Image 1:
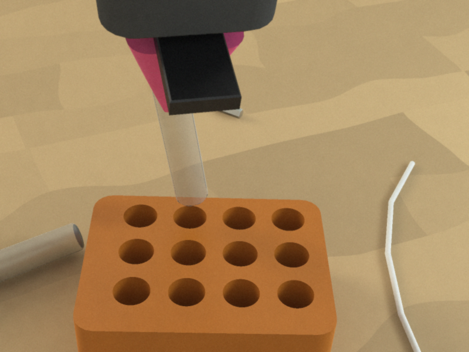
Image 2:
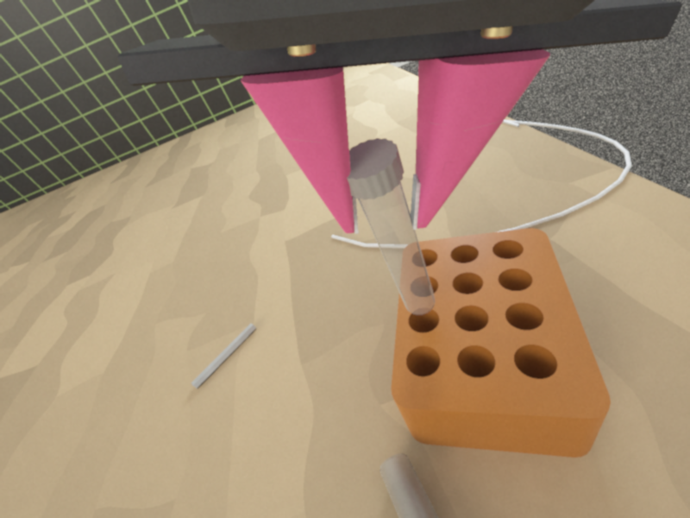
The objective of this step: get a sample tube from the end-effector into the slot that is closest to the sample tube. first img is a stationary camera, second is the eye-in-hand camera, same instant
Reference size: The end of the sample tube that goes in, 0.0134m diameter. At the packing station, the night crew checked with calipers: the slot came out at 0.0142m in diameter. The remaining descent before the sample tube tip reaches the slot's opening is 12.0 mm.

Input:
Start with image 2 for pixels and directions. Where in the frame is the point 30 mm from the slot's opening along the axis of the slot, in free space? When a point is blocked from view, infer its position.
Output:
(411, 276)
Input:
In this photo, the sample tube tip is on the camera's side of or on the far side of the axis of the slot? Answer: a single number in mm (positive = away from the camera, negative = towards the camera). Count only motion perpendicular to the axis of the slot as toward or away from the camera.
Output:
0.8
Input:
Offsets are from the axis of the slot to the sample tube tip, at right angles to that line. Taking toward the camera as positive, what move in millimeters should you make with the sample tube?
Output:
0.8 mm
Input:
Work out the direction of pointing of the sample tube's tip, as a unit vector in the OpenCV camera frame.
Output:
[0.35, 0.59, 0.73]
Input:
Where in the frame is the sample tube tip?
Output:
(420, 302)
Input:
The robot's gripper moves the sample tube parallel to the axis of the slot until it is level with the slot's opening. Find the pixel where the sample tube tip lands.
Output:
(424, 318)
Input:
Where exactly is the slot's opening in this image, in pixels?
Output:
(423, 319)
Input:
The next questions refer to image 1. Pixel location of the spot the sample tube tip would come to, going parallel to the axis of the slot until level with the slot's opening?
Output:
(191, 217)
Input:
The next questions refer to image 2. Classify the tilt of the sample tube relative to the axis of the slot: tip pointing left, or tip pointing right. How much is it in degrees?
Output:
3 deg right
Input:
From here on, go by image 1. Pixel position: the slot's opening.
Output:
(189, 216)
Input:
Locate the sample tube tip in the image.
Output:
(192, 196)
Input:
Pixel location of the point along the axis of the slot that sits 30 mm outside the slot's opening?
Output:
(190, 161)
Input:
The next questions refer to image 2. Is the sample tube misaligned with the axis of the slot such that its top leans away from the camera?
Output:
no
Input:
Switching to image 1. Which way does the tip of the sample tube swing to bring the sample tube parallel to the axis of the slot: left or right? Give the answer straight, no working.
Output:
left
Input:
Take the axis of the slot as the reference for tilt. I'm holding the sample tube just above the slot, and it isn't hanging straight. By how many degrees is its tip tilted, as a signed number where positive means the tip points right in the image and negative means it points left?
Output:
10°
